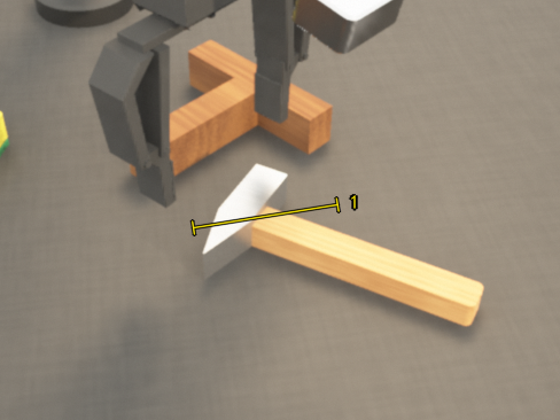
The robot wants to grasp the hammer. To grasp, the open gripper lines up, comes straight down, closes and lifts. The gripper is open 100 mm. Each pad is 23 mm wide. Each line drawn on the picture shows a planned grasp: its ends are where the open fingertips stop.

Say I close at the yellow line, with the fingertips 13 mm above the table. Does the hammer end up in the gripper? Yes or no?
Yes
